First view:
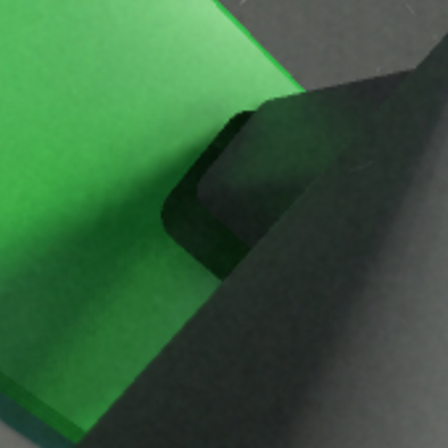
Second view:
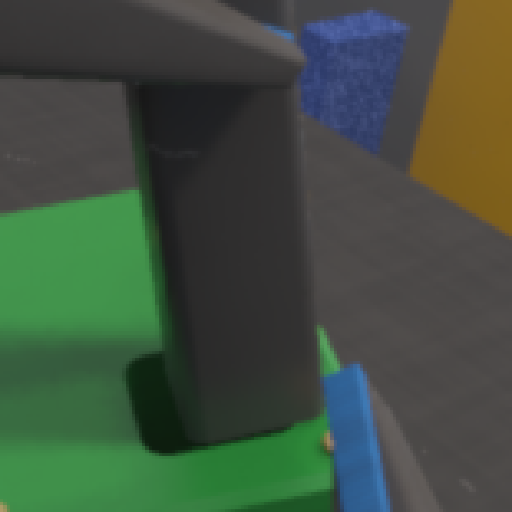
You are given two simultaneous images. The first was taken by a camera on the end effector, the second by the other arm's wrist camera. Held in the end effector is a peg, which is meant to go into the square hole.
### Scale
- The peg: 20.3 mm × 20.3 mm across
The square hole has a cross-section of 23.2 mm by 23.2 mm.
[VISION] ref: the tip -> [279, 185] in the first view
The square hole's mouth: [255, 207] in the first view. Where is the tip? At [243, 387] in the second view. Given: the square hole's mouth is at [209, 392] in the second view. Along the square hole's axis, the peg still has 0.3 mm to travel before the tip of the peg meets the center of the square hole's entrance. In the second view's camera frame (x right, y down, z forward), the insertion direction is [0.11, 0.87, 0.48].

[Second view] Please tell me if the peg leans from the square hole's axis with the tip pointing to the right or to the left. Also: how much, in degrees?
right, 1°
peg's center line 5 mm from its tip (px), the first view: [297, 183]
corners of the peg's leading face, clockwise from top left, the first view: [271, 91], [358, 178], [286, 280], [189, 193]
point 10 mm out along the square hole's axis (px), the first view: [292, 204]
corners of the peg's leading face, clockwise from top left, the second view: [162, 359], [291, 332], [330, 416], [189, 447]
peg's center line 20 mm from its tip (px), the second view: [230, 276]
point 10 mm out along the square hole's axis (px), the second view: [203, 338]
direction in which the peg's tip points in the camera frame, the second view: [0.13, 0.87, 0.48]
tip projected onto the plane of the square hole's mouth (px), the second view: [243, 388]
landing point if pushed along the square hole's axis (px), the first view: [278, 185]

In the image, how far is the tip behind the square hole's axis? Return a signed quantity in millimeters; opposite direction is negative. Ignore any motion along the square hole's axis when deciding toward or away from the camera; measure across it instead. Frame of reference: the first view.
+4

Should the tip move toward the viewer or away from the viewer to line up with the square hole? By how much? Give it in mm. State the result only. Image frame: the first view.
toward, 4 mm
